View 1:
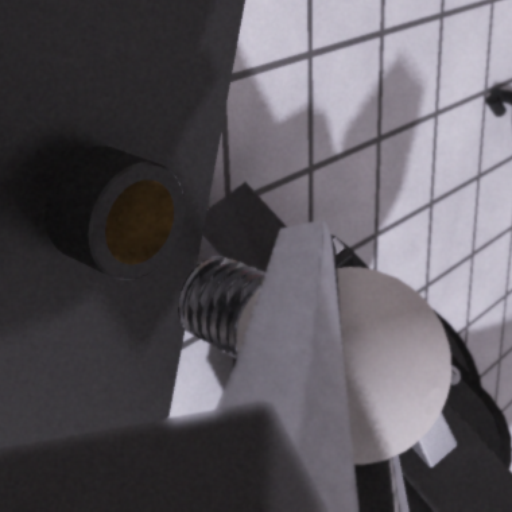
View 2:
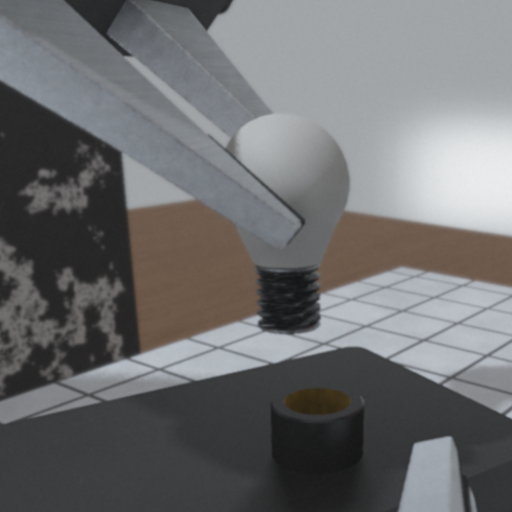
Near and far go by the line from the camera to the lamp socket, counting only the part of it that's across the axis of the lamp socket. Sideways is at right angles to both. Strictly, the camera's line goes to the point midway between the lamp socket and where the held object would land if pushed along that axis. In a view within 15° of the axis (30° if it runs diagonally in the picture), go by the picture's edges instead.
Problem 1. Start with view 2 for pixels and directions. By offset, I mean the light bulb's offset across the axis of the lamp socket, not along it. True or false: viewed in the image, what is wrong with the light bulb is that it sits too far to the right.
False
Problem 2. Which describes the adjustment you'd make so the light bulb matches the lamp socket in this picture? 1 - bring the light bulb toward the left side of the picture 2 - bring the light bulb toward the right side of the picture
2
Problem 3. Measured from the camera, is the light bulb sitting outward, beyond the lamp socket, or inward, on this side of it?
Inward
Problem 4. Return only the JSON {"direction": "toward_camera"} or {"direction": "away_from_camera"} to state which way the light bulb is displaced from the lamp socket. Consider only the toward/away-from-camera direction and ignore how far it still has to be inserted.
{"direction": "toward_camera"}
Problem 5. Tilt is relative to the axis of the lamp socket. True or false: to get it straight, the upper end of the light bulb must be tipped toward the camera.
True
